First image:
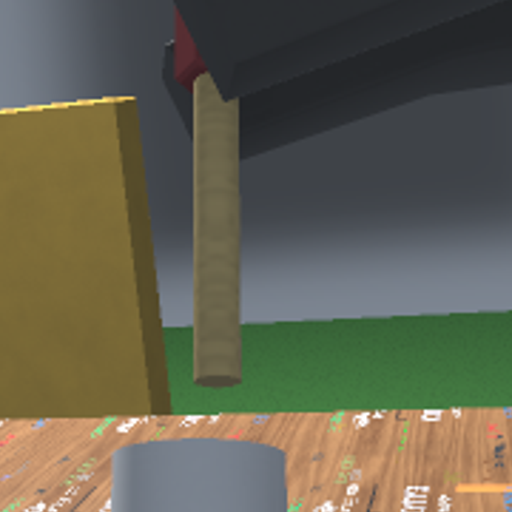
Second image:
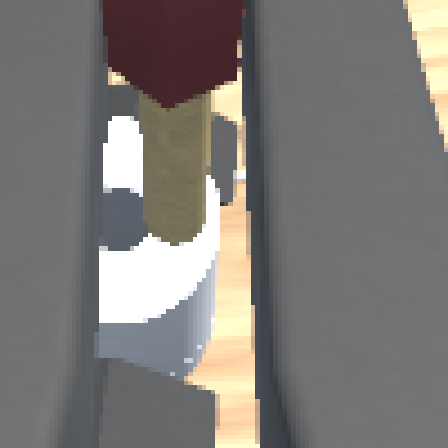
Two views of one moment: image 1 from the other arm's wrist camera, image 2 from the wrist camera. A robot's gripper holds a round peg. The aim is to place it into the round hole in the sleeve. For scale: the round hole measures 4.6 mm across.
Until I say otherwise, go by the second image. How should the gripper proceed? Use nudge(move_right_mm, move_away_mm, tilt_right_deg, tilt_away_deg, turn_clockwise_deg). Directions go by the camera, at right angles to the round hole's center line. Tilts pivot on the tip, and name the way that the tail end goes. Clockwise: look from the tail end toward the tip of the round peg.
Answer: nudge(-3.9, 2.3, 0, 0, 0)
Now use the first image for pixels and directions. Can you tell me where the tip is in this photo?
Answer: [217, 381]
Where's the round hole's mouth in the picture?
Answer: [199, 456]
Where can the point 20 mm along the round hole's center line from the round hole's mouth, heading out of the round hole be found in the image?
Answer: [199, 231]
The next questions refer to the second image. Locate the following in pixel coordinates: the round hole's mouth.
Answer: [119, 217]
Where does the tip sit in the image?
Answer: [175, 213]
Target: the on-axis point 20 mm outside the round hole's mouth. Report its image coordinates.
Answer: [110, 117]
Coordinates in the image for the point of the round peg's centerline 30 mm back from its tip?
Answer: [175, 35]
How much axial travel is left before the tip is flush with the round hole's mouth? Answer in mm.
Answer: 7.5 mm
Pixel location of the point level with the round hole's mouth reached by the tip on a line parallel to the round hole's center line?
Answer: [175, 247]
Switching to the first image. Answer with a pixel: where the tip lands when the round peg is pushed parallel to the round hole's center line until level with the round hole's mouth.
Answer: [217, 465]
